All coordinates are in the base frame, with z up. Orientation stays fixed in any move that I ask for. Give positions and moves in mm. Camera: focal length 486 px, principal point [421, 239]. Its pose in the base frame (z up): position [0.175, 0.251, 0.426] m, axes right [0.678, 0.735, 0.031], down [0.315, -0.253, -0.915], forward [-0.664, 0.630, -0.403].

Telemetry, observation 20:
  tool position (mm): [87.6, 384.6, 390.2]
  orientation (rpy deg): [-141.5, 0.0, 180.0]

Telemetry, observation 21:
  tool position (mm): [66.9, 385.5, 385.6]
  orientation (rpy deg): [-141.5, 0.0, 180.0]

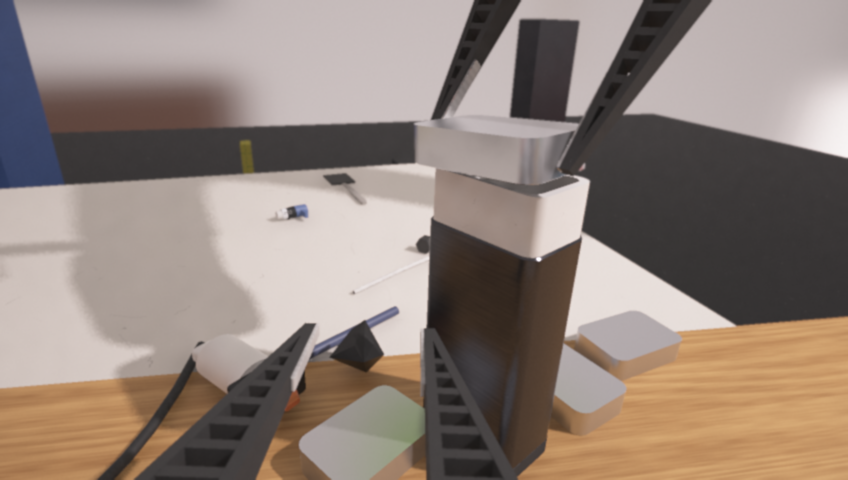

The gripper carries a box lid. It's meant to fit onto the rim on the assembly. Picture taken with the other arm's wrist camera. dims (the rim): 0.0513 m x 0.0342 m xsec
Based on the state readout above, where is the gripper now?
[66.9, 385.5, 385.6]

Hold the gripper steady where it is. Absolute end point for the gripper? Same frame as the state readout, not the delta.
[66.9, 385.5, 385.6]

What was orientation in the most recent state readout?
[-141.5, 0.0, 180.0]
